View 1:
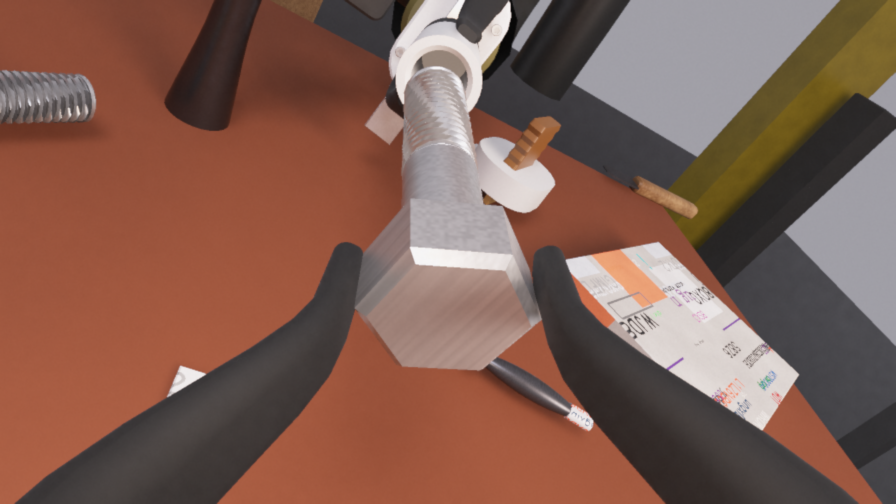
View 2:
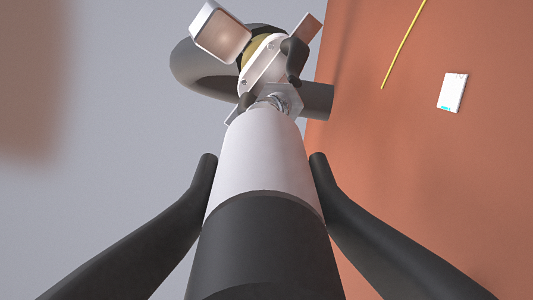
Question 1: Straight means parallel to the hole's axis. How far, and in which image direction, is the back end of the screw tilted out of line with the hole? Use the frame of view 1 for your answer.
5° to the right
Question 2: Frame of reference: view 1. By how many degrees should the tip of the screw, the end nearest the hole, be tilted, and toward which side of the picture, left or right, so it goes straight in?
5° to the right
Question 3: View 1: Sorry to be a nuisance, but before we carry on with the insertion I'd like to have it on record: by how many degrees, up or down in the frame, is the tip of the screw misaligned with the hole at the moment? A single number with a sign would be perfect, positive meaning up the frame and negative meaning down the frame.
+13°
